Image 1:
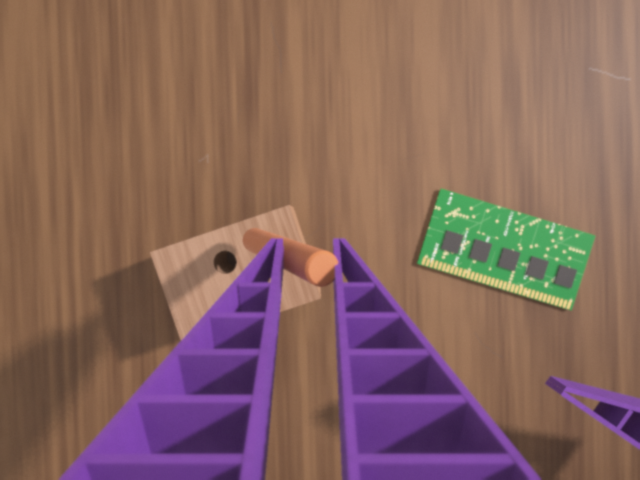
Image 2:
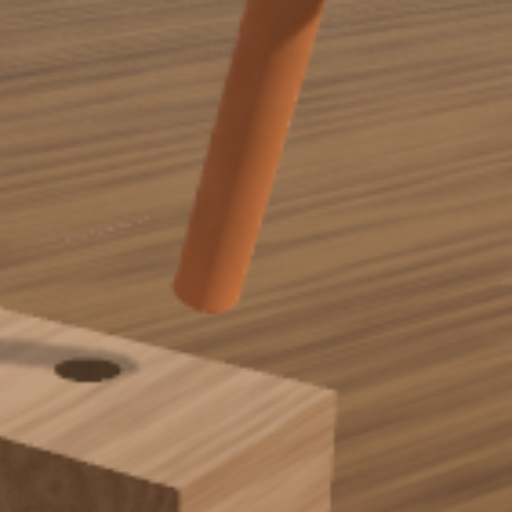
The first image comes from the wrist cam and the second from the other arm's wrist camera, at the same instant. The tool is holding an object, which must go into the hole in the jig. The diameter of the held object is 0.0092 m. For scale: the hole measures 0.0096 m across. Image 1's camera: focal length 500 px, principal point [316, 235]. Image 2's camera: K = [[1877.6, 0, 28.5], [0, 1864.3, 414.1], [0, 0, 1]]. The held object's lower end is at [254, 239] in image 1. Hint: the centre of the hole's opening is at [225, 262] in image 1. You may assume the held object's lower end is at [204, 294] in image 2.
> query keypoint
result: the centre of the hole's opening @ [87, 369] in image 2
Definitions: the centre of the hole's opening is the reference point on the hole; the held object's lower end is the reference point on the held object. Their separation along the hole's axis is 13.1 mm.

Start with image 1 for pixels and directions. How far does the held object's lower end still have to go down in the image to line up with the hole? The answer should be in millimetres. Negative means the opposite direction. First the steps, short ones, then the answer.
Tip at [254, 239], hole at [225, 262]
Gap along the axis ≈ 13.1 mm
Pushed straight in, it lands at [258, 238]
Its miss has a component of 23.8 px up in the image
Scale that way ≈ 2.46 px/mm
Offset = 23.8 / 2.46 = 9.7 mm
Answer: 9.7

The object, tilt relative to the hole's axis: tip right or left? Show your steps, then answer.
Tip at [254, 239]
50 mm back along its center line: [297, 258]
If it were straight, that would be at [231, 246]
The difference has a component of 64.3 px right
At about 3.53 px/mm, that's 64.3 / 3.53 = 18.2 mm
Its back end leans asin(18.2 / 50) = 21° that way, so its tip points left
Answer: left

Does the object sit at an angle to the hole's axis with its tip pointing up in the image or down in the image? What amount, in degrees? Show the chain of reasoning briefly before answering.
Tip at [254, 239]
50 mm back along its center line: [297, 258]
If it were straight, that would be at [231, 246]
The difference has a component of 12.1 px down in the image
At about 3.53 px/mm, that's 12.1 / 3.53 = 3.4 mm
Its back end leans asin(3.4 / 50) = 4° that way, so its tip points up in the image
Answer: up, 4°

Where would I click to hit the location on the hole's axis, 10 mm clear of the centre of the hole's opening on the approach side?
[220, 264]

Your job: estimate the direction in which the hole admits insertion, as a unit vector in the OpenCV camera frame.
[0.00, -0.03, 1.00]

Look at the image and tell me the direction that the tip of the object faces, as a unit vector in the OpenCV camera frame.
[-0.36, -0.10, 0.93]

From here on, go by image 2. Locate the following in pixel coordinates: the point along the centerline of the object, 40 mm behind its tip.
[274, 42]

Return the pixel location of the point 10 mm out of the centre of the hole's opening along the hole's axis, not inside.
[88, 303]

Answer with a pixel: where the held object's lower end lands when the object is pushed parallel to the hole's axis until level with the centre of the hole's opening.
[201, 384]
